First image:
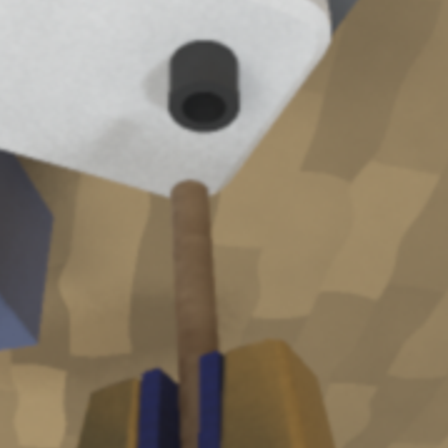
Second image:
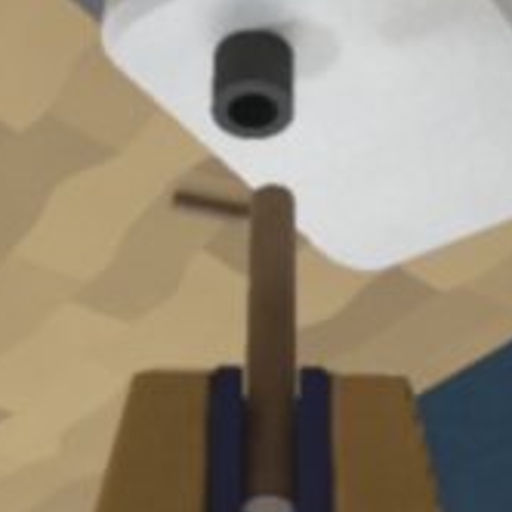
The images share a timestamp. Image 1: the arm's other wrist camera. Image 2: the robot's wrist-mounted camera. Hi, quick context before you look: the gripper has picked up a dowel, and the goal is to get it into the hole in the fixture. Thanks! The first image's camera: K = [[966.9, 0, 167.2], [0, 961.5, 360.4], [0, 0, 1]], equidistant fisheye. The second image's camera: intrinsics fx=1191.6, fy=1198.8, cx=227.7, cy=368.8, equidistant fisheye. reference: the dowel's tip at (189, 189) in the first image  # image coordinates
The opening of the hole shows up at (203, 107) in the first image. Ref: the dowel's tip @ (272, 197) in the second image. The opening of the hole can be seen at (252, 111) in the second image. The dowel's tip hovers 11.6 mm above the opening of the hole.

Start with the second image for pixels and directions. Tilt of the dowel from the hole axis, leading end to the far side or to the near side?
Far side
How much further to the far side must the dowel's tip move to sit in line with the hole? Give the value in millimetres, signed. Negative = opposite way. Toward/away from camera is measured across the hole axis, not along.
1
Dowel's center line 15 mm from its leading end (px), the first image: (195, 306)
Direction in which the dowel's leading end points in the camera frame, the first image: [-0.03, -0.90, 0.44]
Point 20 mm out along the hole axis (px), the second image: (249, 272)
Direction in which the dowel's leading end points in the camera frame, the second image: [0.03, -0.78, 0.62]
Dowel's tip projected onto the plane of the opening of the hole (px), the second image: (273, 108)
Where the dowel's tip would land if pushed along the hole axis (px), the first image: (190, 116)
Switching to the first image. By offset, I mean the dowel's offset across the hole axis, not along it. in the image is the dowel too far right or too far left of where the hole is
too far left
